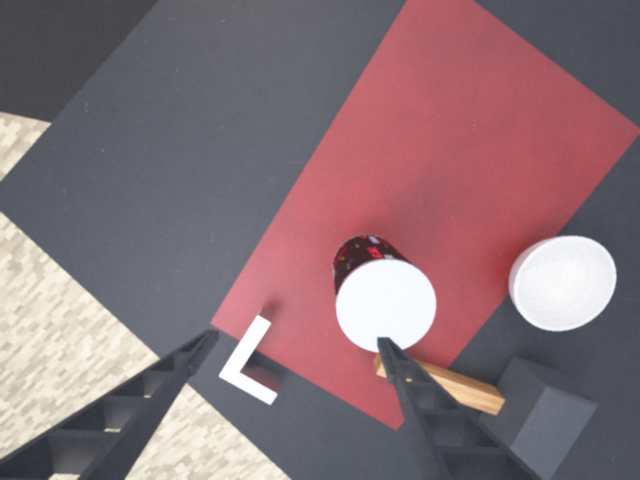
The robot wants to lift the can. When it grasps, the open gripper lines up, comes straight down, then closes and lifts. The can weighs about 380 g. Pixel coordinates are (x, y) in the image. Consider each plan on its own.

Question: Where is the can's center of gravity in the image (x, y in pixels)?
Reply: (373, 282)

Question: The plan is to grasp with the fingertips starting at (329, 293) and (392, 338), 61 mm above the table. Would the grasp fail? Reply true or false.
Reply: true

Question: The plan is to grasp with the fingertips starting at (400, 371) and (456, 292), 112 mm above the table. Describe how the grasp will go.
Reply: The fingers miss it, and close on air.
